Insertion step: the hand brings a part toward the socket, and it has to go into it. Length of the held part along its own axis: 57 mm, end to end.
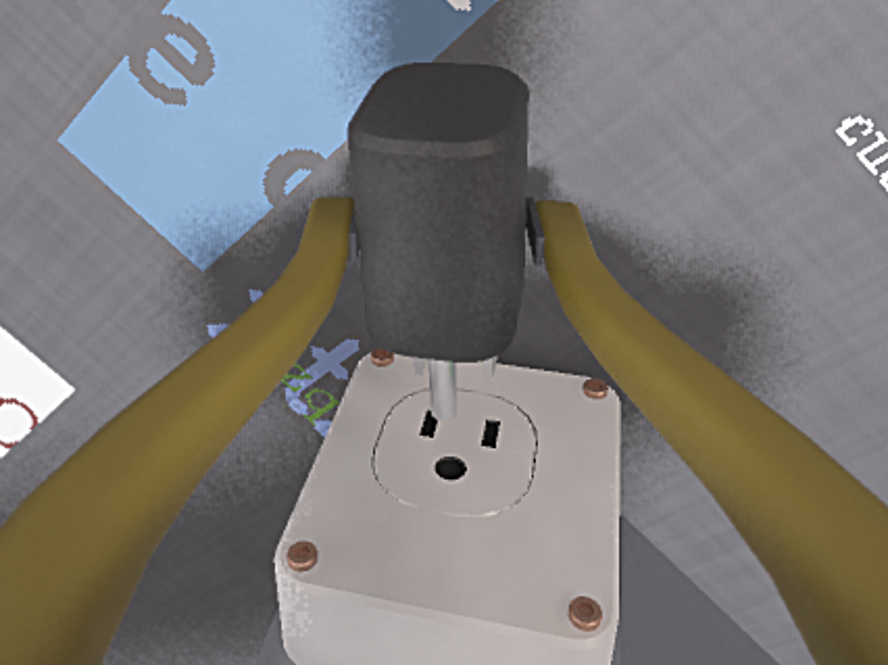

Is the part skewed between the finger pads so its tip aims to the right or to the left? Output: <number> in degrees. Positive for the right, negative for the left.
3
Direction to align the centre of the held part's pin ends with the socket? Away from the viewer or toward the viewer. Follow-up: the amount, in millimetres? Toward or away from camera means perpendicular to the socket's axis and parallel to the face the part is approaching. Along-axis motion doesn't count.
9 mm away
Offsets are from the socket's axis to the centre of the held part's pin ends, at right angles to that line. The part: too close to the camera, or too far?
Too close
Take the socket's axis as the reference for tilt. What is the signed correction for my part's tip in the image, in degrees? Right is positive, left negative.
-3°
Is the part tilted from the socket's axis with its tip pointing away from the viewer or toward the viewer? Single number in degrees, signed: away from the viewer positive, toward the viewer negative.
4
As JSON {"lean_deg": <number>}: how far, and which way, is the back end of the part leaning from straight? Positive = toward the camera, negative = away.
{"lean_deg": 4}
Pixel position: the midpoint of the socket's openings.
[455, 446]
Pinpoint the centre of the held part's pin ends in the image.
[450, 388]
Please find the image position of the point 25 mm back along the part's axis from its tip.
[447, 277]
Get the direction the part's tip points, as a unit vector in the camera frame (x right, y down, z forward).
[0.05, 0.85, 0.52]
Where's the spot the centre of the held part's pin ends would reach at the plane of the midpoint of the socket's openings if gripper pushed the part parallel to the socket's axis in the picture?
[448, 479]
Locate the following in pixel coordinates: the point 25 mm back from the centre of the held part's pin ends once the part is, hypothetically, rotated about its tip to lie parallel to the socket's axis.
[454, 271]
